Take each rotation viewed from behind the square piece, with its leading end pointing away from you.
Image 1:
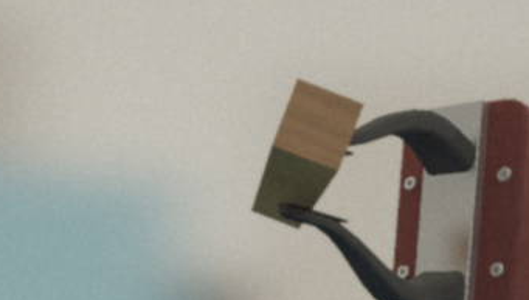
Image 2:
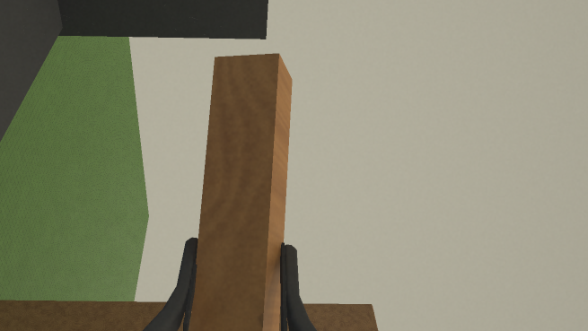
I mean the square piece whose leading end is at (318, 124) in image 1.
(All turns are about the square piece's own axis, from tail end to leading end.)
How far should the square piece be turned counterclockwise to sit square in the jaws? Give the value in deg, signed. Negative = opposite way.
-16

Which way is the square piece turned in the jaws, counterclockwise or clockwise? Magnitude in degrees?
Counterclockwise, 16°

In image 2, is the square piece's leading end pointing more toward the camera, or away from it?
Away
